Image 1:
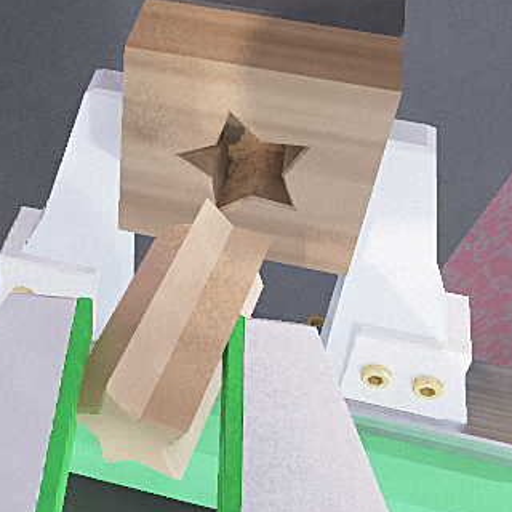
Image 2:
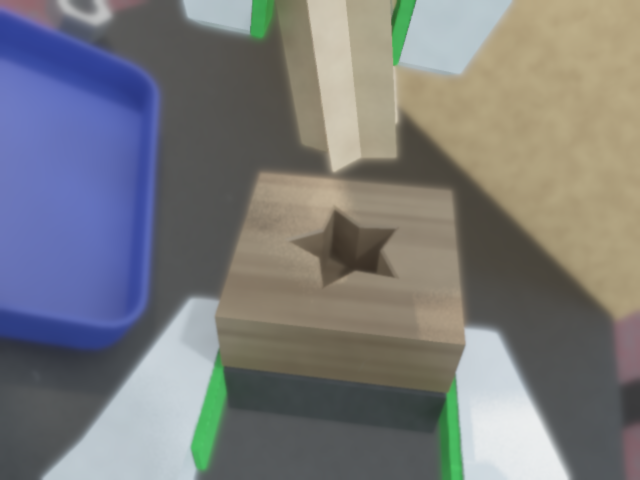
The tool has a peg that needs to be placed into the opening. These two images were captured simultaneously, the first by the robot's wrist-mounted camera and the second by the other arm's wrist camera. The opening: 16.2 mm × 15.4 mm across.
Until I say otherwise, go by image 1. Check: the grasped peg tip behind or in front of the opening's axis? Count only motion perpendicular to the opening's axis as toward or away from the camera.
In front
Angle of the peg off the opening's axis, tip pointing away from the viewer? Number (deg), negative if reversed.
-1
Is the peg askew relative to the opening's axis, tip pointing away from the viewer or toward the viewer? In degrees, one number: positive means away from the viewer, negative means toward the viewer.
-1
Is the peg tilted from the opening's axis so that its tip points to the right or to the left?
Right
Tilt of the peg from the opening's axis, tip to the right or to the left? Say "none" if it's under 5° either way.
Right
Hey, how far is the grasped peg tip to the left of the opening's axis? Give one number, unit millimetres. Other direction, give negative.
0.6
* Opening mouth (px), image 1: [243, 168]
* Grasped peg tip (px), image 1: [221, 243]
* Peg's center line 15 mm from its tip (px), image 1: [171, 344]
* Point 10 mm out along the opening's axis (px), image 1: [230, 224]
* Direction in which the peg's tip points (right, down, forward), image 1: [0.41, -0.61, 0.68]
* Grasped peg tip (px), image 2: [354, 144]
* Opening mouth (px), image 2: [347, 245]
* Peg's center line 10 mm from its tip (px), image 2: [346, 70]
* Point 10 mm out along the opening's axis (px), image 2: [352, 190]
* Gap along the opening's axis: 15.6 mm
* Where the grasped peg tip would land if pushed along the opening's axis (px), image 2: [345, 233]
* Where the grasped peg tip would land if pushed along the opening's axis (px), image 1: [242, 153]
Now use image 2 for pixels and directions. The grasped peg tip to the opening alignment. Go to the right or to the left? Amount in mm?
Right, 0.4 mm
